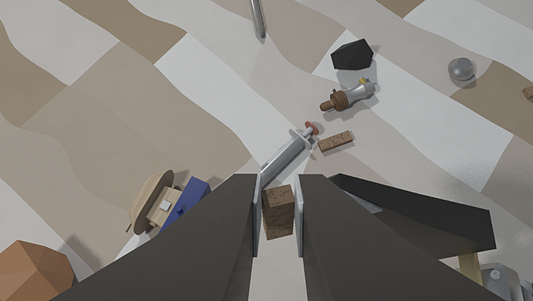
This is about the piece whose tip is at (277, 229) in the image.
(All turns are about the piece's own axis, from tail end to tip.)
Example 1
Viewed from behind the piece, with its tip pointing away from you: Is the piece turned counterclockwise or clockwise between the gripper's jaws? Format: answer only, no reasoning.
Counterclockwise
